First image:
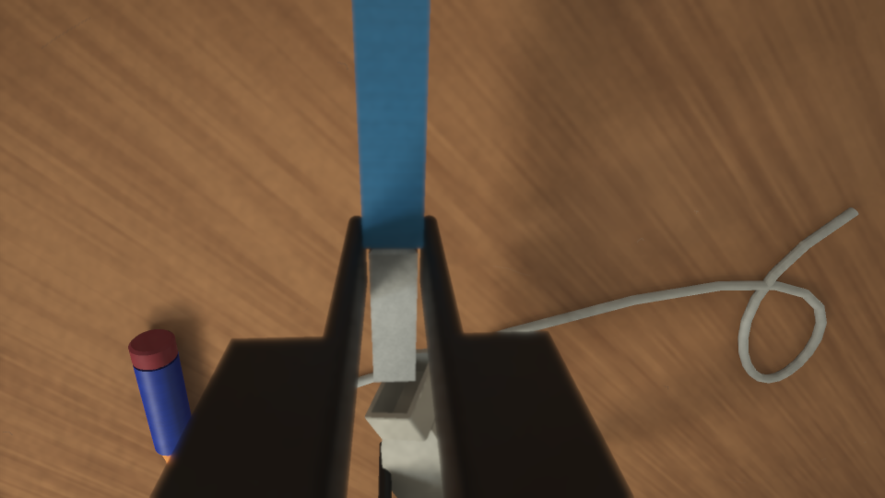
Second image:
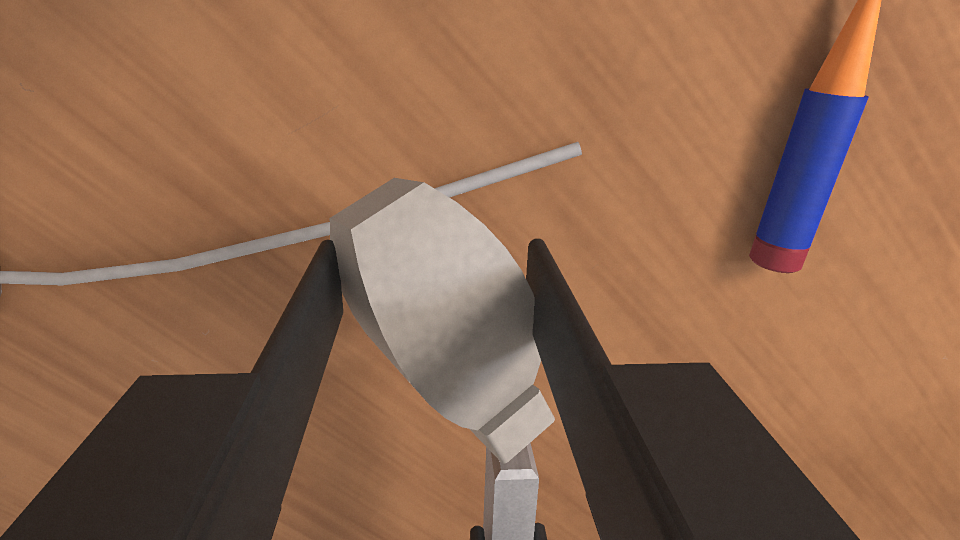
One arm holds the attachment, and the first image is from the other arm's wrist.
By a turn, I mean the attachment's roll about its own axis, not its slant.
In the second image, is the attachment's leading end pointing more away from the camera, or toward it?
away
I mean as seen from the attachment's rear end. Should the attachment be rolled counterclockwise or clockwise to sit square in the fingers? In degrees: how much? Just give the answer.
clockwise, 25.9°
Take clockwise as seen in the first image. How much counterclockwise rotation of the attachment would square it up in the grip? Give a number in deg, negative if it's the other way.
25.9
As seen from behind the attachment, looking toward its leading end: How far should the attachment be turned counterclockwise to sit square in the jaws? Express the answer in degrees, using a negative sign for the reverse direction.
-25.9
